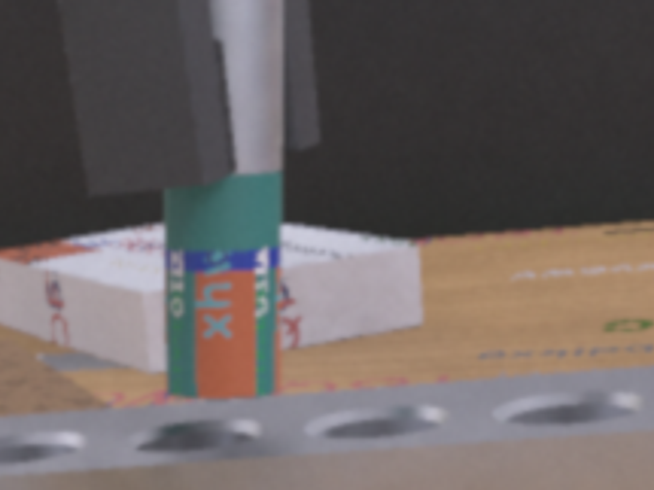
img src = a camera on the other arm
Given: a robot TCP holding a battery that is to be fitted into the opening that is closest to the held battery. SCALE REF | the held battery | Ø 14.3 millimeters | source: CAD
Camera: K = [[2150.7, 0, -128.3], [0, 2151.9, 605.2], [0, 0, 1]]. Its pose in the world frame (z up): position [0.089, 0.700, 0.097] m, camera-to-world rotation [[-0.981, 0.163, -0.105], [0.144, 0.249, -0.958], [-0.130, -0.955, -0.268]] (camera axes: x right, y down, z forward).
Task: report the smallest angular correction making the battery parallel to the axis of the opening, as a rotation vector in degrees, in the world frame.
[-1, 5, 0]
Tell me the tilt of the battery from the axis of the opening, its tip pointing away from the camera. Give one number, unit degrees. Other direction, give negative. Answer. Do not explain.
-2
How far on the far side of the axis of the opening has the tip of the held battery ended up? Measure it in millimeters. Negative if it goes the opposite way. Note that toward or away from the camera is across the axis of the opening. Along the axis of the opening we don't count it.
1.5
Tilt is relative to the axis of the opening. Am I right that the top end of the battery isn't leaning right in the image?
No
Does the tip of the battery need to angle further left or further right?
Further right
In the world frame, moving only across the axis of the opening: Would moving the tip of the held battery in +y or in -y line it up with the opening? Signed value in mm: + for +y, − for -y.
0.4
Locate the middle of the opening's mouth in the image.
(194, 435)
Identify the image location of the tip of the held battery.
(223, 392)
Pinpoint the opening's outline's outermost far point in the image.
(193, 423)
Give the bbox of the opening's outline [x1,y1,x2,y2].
[133, 421, 255, 449]
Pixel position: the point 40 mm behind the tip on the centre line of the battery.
(222, 63)
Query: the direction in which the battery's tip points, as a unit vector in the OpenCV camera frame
[0.04, 0.97, 0.24]
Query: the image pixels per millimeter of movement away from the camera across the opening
1.7
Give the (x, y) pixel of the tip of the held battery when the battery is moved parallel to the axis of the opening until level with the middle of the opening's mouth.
(226, 429)
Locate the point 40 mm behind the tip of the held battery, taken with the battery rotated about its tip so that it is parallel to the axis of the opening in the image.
(194, 65)
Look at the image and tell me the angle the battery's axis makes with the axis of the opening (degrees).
5°
